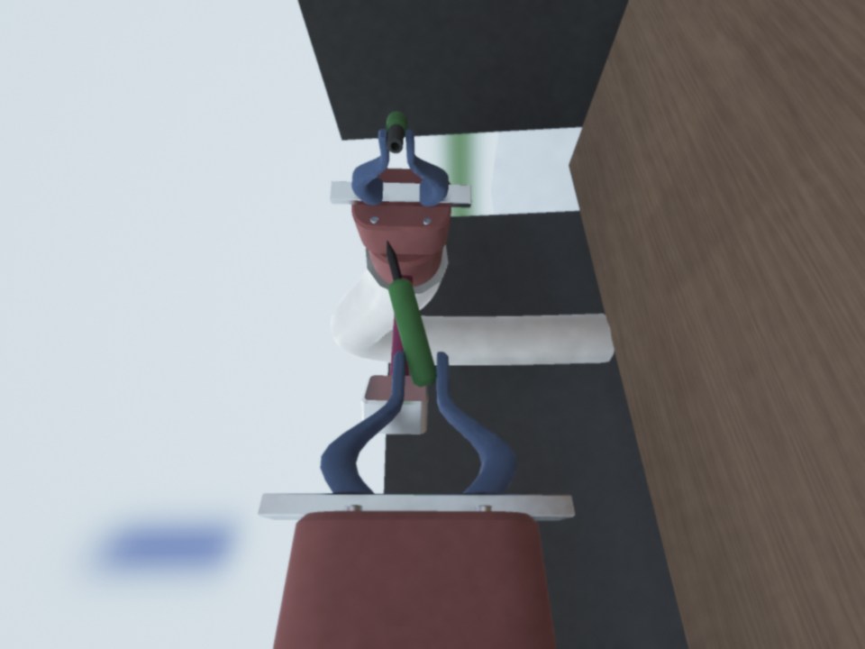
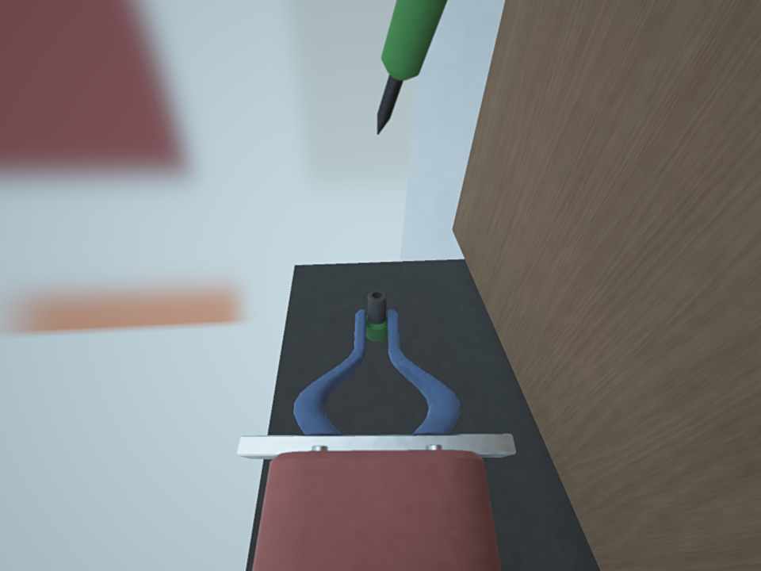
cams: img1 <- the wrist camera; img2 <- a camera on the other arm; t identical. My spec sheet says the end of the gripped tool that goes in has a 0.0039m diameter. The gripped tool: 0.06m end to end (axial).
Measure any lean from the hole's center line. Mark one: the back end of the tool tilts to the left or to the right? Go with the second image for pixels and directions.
right
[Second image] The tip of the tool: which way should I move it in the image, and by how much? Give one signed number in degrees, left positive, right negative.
-16°
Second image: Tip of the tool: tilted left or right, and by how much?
Left by 16°
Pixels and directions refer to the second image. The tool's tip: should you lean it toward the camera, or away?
toward
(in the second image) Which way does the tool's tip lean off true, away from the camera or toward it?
Away
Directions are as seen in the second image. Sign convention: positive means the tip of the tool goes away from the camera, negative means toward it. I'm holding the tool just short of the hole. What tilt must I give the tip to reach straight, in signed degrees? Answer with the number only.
-24
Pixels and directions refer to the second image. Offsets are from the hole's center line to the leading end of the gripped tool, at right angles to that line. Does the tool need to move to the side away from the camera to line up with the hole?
Yes
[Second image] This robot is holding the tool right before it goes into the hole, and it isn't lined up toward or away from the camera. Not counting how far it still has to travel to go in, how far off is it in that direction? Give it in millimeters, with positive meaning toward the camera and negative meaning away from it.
+2.6 mm
